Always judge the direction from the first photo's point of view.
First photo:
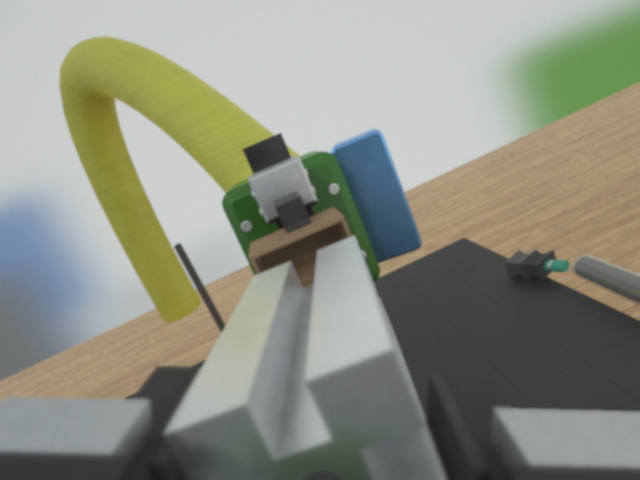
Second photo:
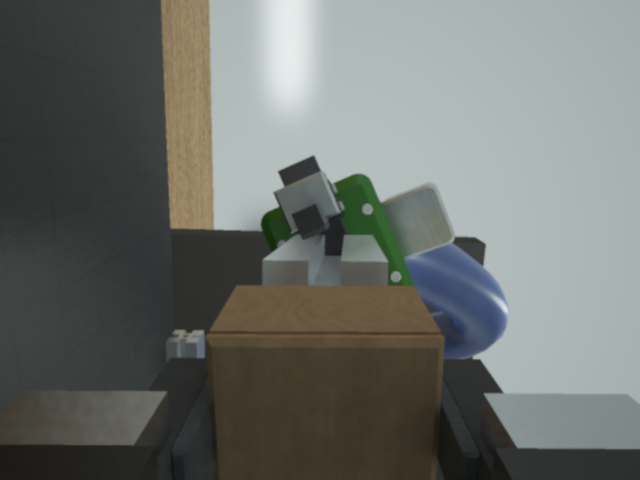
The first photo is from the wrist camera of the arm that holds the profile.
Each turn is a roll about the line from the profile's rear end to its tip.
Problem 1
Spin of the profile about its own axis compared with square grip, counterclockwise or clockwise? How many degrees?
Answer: 24 deg counterclockwise
